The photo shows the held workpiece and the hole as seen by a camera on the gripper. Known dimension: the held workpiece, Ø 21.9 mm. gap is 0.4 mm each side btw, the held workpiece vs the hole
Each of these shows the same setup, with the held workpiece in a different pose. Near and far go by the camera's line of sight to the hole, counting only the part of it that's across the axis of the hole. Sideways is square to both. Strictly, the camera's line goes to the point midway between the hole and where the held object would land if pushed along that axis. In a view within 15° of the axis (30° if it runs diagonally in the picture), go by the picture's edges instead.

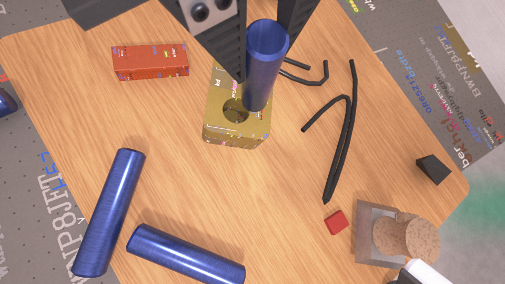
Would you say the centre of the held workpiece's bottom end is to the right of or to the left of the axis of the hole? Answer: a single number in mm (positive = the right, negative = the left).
9.2
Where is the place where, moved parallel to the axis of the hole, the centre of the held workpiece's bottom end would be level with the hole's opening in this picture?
[253, 101]

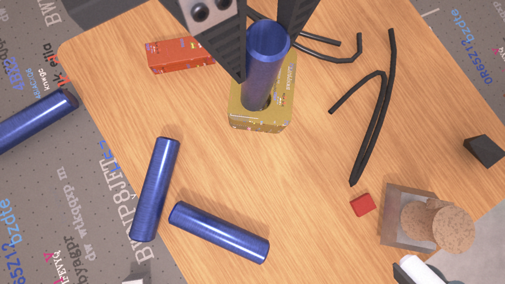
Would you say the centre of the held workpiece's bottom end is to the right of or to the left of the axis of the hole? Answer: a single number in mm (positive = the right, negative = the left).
-3.7
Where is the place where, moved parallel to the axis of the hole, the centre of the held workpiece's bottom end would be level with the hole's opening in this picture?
[253, 100]
